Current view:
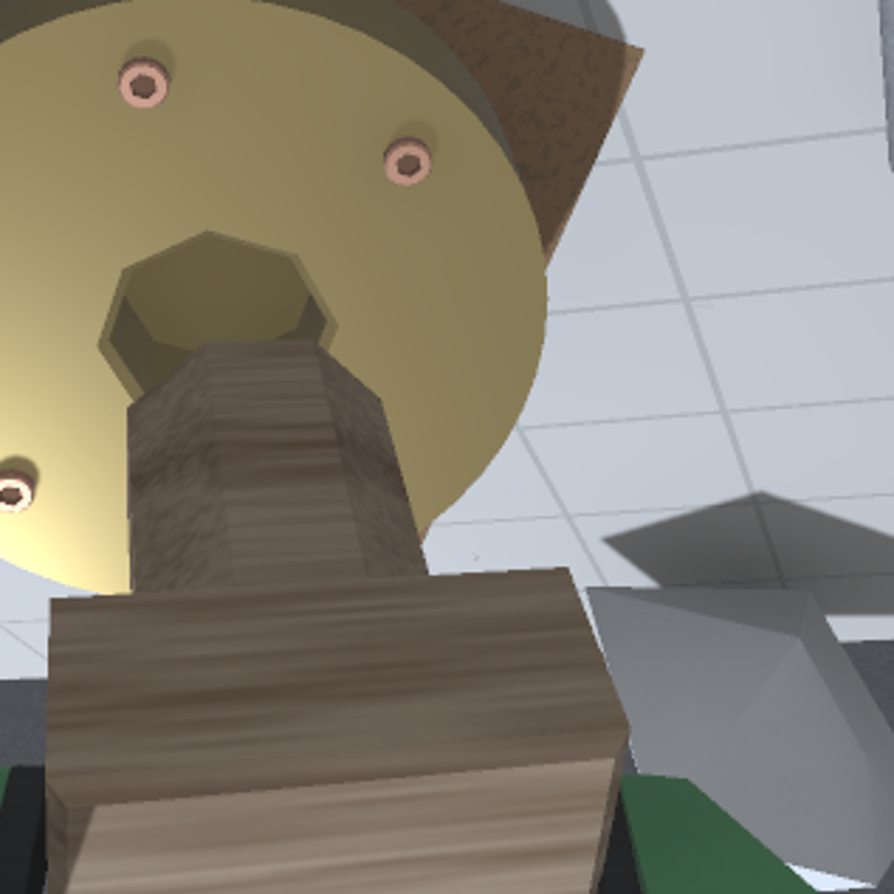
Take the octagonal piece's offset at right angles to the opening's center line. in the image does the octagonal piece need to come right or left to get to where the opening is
left
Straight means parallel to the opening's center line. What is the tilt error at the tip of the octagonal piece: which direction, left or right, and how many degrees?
Left, 4°
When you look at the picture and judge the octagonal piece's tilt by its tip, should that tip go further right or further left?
The tip should go further right.
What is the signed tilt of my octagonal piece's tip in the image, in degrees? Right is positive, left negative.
-4°
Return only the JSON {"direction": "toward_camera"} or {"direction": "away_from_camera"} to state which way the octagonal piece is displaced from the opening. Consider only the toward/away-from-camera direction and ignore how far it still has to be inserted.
{"direction": "toward_camera"}
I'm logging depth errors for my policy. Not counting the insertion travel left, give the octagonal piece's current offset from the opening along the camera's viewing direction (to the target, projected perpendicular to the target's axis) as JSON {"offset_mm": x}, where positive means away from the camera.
{"offset_mm": -9.4}
